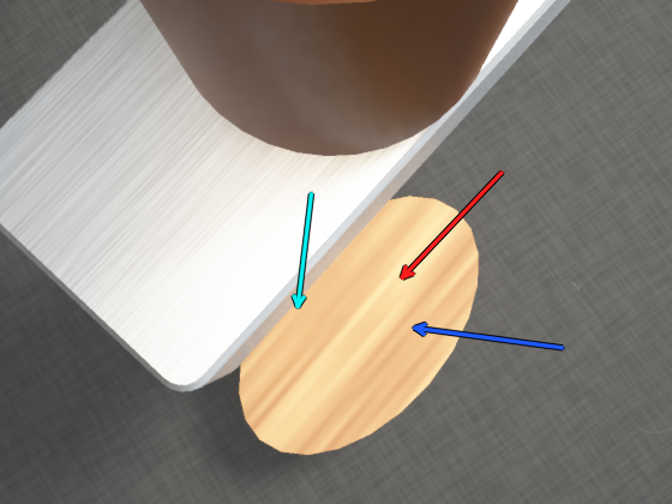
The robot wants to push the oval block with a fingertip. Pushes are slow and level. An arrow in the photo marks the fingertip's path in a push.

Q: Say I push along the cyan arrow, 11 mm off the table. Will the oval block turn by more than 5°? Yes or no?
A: Yes
